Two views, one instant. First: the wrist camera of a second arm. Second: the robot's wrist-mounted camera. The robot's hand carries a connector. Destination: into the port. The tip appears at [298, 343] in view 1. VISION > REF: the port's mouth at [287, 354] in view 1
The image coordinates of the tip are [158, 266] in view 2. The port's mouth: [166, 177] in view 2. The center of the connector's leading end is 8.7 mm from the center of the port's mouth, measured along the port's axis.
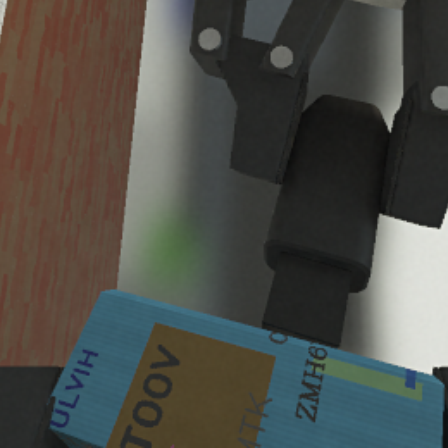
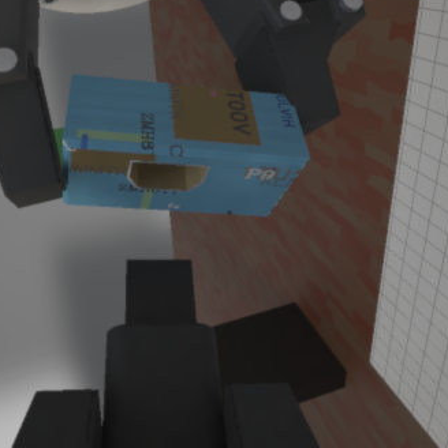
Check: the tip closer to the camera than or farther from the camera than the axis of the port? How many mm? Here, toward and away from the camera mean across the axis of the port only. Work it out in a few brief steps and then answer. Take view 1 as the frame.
View 1: tip at [298, 343], port at [287, 354]
View 2: tip at [158, 266], port at [166, 177]
Let g be the gap along the axis, d the offset away from view 1's camera, and s the offset to the right in view 1
s ≈ 1.3 mm
In view 1 it looks 2.2 mm out along the axis: 0.96 g - 0.29 d = 2.2
In view 2 it looks 18.5 mm out along the axis: 0.84 g + 0.54 d - 0.04 s = 18.5
Solving: g = 8.6 mm, d = 20.9 mm
So: farther, 20.9 mm
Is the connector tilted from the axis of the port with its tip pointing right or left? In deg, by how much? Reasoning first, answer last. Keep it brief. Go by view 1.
Tip at [298, 343]
50 mm back along its center line: [346, 116]
If it were straight, that would be at [346, 118]
The difference has a component of 0.5 px left
At about 4.4 px/mm, that's 0.5 / 4.4 = 0.1 mm
Its back end leans asin(0.1 / 50) = 0° that way
So: 0°
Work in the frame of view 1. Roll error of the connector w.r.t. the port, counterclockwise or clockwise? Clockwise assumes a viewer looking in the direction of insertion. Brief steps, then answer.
Across its tip, its midline runs from [261, 331] to [337, 355]
Matched to the port, that would run from [261, 332] to [337, 353]
So it's rolled about 7° counterclockwise
So: counterclockwise
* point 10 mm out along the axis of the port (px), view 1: [303, 282]
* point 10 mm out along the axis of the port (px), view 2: [168, 226]
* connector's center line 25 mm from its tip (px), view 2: [162, 407]
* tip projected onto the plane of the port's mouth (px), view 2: [157, 228]
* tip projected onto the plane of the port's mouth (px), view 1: [286, 399]
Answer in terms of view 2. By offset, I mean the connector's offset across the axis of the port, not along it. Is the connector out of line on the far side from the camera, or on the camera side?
On the far side from the camera, 20.7 mm.
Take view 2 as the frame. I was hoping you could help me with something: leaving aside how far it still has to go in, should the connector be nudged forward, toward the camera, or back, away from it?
forward
